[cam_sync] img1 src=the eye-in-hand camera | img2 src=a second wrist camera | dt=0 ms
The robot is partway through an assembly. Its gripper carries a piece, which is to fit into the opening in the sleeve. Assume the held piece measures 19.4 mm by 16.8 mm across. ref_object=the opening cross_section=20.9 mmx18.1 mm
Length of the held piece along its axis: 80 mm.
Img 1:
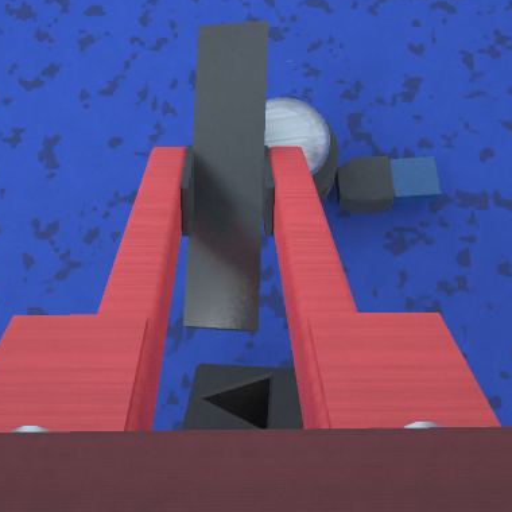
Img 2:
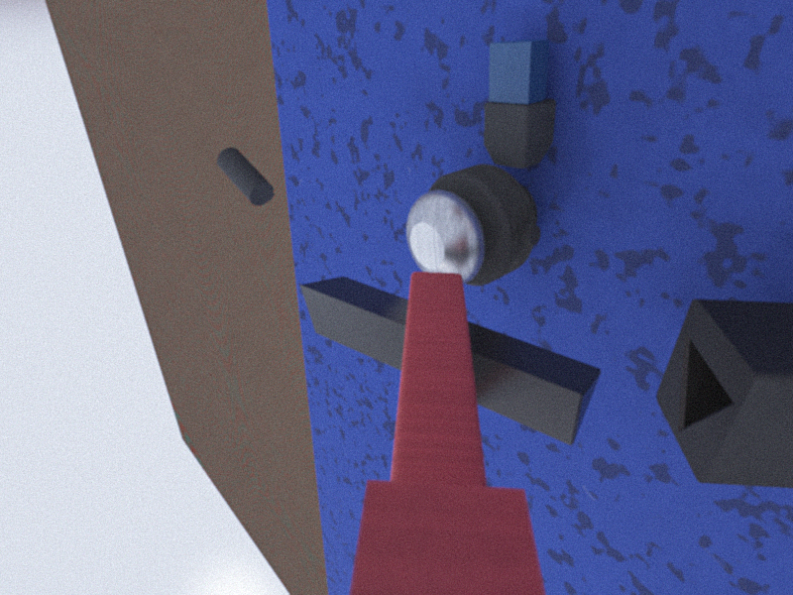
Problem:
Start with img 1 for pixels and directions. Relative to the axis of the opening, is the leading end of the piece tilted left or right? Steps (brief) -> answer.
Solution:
Leading end at (226, 328)
50 mm back along its center line: (234, 136)
If it were straight, that would be at (226, 142)
The difference has a component of 7.1 px right
At about 4.08 px/mm, that's 7.1 / 4.08 = 1.7 mm
Its rear end leans asin(1.7 / 50) = 2° that way, so its leading end points left
Final answer: left
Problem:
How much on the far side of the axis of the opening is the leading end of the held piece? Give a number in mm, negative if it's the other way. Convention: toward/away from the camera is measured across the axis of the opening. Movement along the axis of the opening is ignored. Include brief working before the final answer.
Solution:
Img 1: leading end at (226, 328), opening at (246, 398)
Img 2: leading end at (586, 403), opening at (696, 388)
Let g be the gap along the axis, d the offset away from img 1's camera, and s the offset to the right in img 1
s ≈ -5.2 mm
In img 1 it looks 16.8 mm out along the axis: 0.75 g + 0.66 d + 0.01 s = 16.8
In img 2 it looks 4.5 mm across the axis (down is positive): -0.59 d - 0.81 s = 4.5
Solving: g = 22.9 mm, d = -0.5 mm
Final answer: -0.5
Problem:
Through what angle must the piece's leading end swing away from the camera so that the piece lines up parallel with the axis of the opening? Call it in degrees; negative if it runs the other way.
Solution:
+31
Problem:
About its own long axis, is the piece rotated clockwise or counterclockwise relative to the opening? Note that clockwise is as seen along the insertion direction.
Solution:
counterclockwise
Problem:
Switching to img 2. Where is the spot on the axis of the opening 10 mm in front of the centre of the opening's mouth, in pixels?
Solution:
(650, 386)
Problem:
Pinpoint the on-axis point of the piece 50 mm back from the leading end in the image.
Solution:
(401, 330)
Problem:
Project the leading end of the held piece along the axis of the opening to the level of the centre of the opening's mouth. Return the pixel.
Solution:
(691, 409)
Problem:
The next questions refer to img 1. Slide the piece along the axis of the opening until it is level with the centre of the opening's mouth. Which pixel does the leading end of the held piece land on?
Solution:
(227, 400)
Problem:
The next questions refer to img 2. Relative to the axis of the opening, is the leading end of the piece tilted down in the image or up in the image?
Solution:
down
